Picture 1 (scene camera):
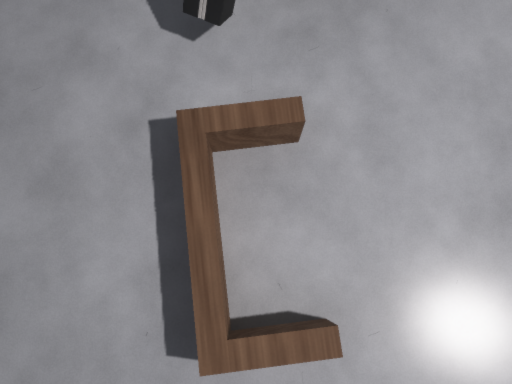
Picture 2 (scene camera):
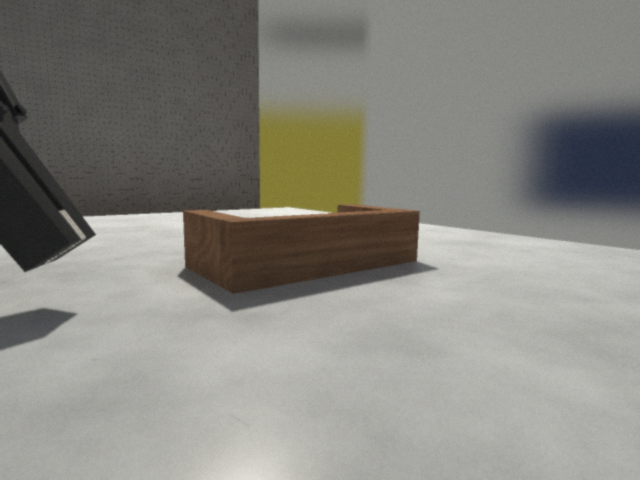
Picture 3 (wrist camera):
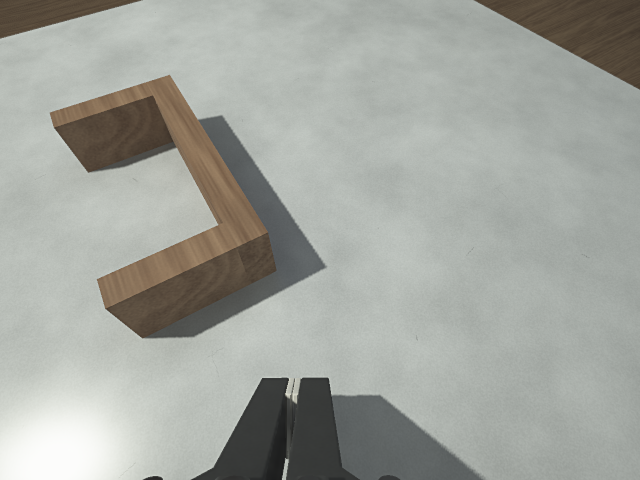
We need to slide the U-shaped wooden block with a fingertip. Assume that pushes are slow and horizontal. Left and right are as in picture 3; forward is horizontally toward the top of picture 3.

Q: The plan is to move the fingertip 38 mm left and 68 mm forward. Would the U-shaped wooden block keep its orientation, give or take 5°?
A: Yes

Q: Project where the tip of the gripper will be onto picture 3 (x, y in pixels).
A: [218, 245]

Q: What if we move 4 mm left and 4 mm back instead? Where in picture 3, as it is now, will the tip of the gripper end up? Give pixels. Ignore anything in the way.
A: [284, 419]

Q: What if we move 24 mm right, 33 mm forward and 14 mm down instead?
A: [354, 329]
